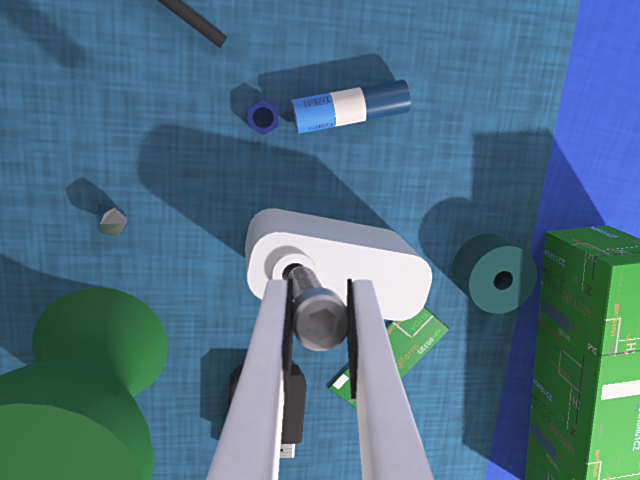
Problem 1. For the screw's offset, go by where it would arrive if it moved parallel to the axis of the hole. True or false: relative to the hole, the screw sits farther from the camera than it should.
False
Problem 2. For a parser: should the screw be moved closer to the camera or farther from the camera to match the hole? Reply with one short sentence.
It should be moved farther from the camera.
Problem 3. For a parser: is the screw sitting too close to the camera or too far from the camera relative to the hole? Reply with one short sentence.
It is too close to the camera.
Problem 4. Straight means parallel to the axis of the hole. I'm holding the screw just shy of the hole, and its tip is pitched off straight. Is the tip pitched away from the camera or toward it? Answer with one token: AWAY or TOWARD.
AWAY
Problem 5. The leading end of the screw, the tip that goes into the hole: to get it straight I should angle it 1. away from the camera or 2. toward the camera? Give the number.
2
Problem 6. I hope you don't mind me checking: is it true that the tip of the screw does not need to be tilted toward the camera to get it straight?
No
